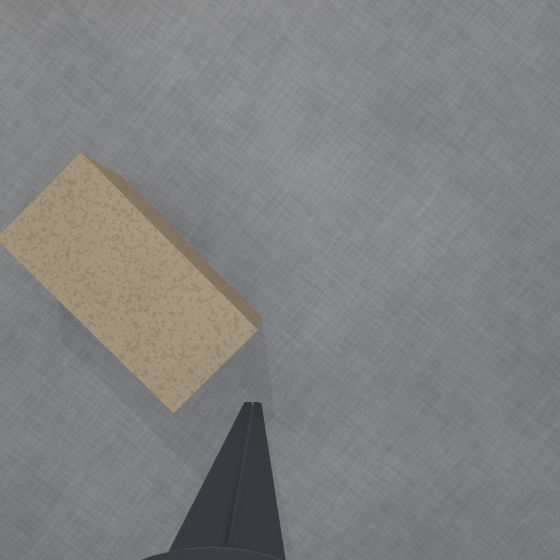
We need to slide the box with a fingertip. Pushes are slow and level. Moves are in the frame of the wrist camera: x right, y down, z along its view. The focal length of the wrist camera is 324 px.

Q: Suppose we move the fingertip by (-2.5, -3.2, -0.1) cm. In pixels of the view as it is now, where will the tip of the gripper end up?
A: (195, 341)

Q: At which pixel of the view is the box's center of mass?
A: (144, 282)

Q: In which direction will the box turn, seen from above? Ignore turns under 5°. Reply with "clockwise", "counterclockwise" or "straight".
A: straight
